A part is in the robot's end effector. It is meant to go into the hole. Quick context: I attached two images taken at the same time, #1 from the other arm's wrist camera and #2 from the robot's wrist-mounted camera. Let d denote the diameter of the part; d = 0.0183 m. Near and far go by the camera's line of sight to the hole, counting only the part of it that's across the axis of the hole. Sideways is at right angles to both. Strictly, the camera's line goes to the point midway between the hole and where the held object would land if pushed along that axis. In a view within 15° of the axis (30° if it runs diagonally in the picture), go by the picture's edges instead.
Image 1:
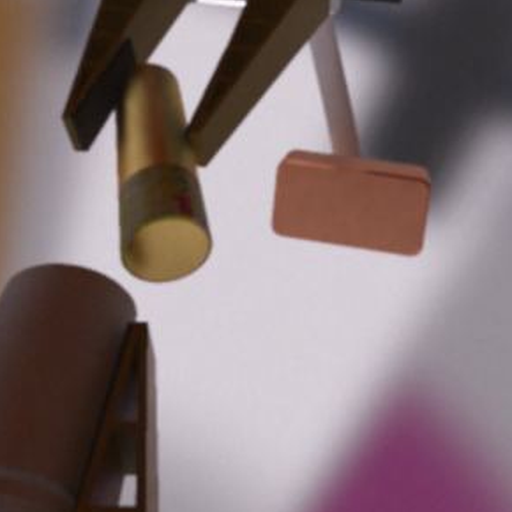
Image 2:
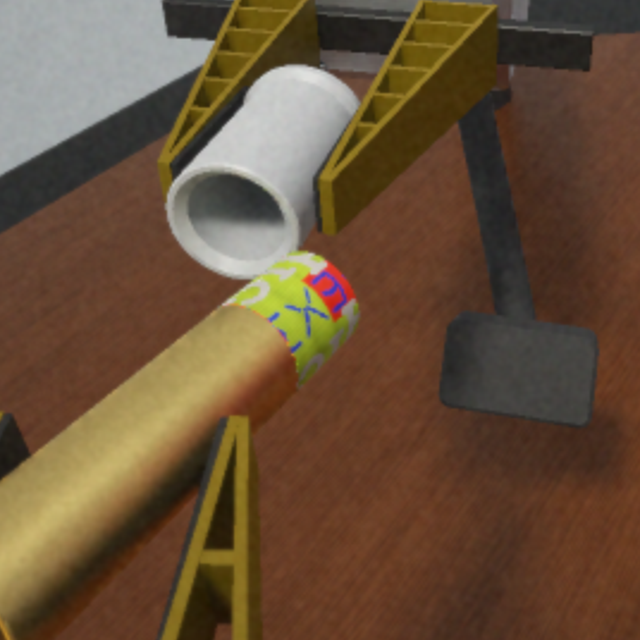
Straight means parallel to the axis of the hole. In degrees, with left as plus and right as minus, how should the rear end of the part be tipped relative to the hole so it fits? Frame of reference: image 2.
-16.1°

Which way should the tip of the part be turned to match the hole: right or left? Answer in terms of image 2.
Left
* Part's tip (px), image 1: [167, 251]
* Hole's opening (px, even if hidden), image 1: [71, 305]
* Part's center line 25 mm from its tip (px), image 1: [158, 175]
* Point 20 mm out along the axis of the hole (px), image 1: [101, 229]
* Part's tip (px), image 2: [316, 296]
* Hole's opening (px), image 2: [231, 224]
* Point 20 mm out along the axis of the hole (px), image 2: [178, 296]
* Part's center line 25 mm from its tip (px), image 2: [216, 387]
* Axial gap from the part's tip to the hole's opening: 7.3 mm
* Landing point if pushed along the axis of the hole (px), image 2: [330, 270]
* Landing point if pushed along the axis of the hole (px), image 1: [159, 281]

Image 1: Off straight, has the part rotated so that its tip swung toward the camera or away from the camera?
Toward the camera
